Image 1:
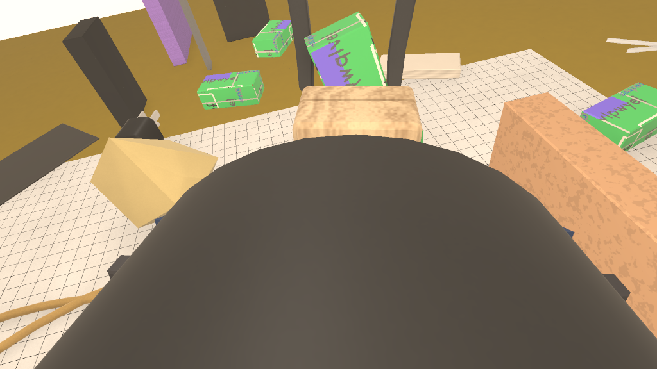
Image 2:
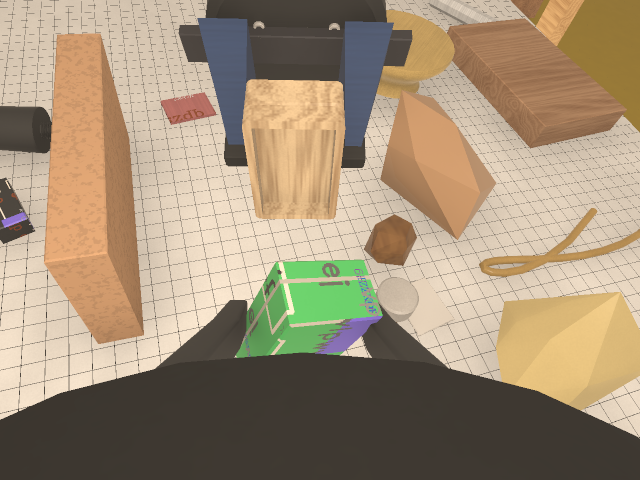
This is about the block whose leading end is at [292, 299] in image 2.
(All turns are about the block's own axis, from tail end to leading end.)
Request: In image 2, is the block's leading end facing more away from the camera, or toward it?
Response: Away

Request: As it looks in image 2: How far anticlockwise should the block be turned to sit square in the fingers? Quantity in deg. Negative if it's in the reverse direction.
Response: 20

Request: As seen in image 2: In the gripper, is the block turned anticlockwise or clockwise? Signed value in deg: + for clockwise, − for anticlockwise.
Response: 20

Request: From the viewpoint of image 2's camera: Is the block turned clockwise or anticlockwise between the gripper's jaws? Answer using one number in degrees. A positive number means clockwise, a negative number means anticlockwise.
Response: 20

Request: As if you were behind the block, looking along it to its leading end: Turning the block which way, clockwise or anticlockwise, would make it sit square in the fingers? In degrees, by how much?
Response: 20° anticlockwise
